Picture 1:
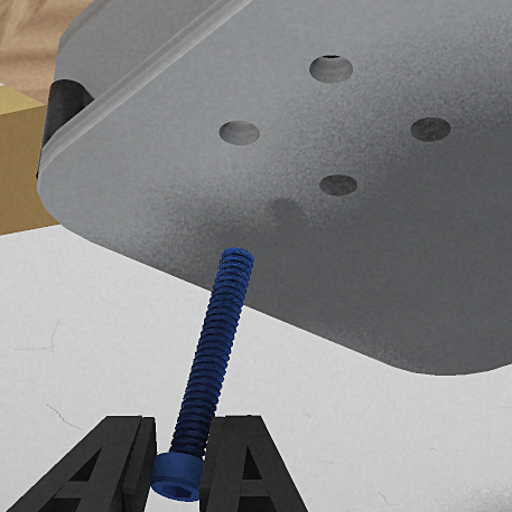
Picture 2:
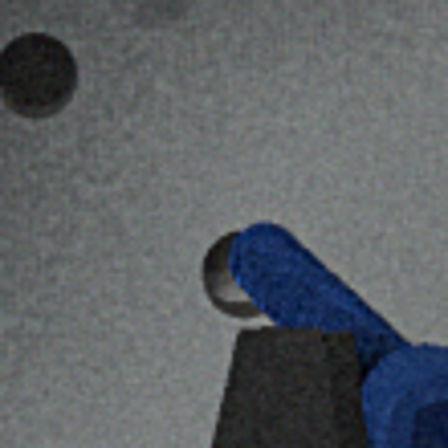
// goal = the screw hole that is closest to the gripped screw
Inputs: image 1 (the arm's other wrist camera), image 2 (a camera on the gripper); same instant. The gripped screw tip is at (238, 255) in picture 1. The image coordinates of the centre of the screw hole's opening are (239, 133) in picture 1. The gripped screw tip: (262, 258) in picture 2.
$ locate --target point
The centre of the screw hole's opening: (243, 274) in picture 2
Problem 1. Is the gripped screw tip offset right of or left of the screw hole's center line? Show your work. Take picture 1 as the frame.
Tip at (238, 255), screw hole at (239, 133)
Gap along the axis ≈ 14.9 mm
Pushed straight in, it lands at (243, 154)
Its miss has a component of 5.0 px right
Scale that way ≈ 8.16 px/mm
Offset = 5.0 / 8.16 = 0.6 mm
Answer: right
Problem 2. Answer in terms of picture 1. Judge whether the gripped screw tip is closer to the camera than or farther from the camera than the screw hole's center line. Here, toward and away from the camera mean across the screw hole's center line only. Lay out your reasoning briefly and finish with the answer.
Picture 1: tip at (238, 255), screw hole at (239, 133)
Picture 2: tip at (262, 258), screw hole at (243, 274)
Let g be the gap along the axis, d the offset away from picture 1's camera, and s the offset to the right in picture 1
s ≈ 0.6 mm
In picture 1 it looks 14.5 mm out along the axis: 0.8 g + 0.6 d = 14.5
In picture 2 it looks -0.4 mm out along the axis: 0.24 g - 0.88 d - 0.41 s = -0.4
Solving: g = 14.9 mm, d = 4.2 mm
Answer: farther
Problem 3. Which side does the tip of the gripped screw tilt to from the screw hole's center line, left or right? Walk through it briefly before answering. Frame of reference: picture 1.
Tip at (238, 255)
20 mm back along its center line: (198, 407)
If it were straight, that would be at (231, 411)
The difference has a component of 32.4 px left
At about 9.21 px/mm, that's 32.4 / 9.21 = 3.5 mm
Its back end leans asin(3.5 / 20) = 10° that way, so its tip points right
Answer: right
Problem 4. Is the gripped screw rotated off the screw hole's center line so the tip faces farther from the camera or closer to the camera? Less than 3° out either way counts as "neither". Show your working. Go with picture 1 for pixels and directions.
If it were straight, the gripped screw would be seen about 59° from end-on
It's seen about 59° from end-on
Its back end leans 59 - 59 = 0°
Answer: neither
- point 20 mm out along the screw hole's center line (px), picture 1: (232, 274)
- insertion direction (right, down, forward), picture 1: [-0.03, -0.85, 0.52]
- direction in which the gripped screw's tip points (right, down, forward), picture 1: [0.15, -0.83, 0.54]
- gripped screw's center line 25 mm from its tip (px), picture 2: (410, 403)
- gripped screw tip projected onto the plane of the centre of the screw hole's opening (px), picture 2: (239, 197)
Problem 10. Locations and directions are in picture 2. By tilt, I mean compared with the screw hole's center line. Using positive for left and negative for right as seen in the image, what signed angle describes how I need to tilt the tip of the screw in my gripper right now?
-10°
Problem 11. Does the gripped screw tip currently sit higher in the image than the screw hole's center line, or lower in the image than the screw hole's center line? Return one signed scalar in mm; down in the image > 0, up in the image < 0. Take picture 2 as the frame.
-4.3
